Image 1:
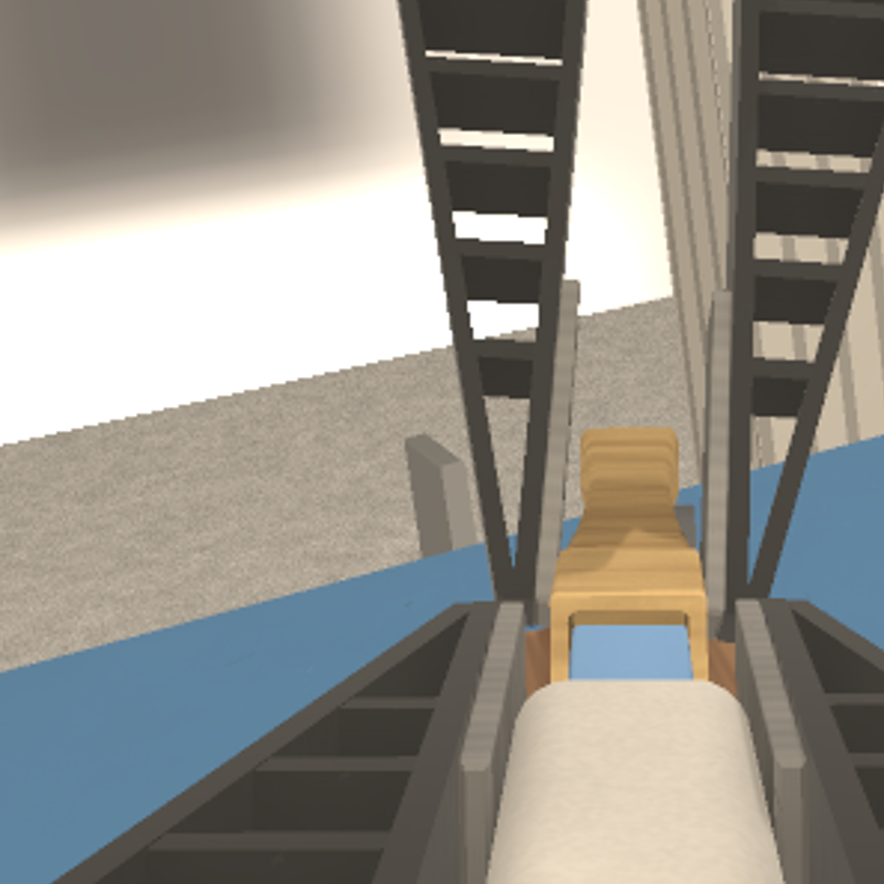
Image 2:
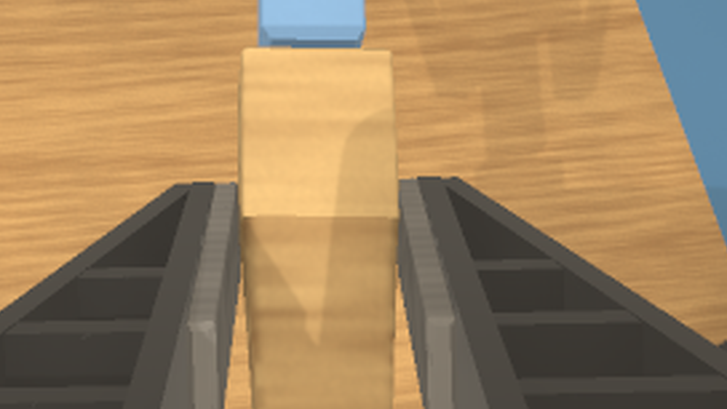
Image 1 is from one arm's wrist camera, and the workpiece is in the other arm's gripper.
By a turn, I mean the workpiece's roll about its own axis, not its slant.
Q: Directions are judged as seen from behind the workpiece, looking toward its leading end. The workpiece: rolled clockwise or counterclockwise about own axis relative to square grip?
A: clockwise

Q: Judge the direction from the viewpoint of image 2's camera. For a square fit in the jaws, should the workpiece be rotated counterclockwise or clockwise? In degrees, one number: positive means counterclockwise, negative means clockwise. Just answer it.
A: 5.0

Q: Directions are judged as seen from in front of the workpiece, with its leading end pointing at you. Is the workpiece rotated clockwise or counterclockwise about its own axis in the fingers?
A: counterclockwise
